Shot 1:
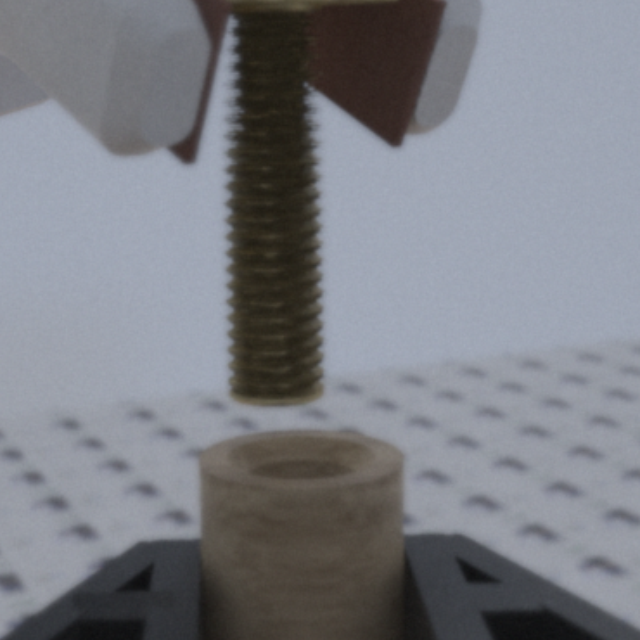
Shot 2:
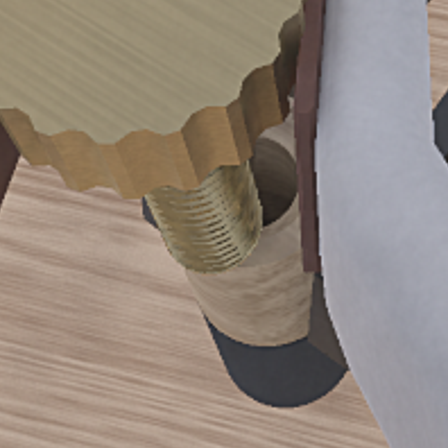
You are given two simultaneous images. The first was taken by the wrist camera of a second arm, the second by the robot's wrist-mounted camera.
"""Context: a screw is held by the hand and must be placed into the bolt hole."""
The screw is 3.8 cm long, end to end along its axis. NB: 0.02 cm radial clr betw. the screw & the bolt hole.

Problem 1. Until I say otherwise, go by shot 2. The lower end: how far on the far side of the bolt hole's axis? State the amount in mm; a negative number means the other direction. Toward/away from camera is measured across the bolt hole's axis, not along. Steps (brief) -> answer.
Shot 2: lower end at (213, 227), bolt hole at (248, 174)
Shot 1: lower end at (276, 395), bolt hole at (300, 456)
Let g be the gap along the axis, d the offset away from shot 2's camera, and s the offset to the right in shot 2
s ≈ -3.8 mm
In shot 2 it looks -3.1 mm out along the axis: 0.4 g + 0.92 d + 0.04 s = -3.1
In shot 1 it looks 4.8 mm out along the axis: 0.96 g - 0.15 d - 0.24 s = 4.8
Solving: g = 3.3 mm, d = -4.6 mm
=> -4.6
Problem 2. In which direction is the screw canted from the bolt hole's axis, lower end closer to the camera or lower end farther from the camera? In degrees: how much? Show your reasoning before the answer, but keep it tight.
If it were straight, the screw would be seen about 22° from end-on
It's seen about 22° from end-on
Its upper end leans 22 - 22 = 0°
=> 0°
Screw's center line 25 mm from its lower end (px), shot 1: (271, 74)
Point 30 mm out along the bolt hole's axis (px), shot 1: (296, 51)
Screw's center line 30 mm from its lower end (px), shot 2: (152, 45)
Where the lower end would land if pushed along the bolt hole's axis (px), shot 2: (218, 242)
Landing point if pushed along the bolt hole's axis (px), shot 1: (276, 436)
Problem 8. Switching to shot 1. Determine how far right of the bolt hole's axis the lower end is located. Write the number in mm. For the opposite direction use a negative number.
-1.9
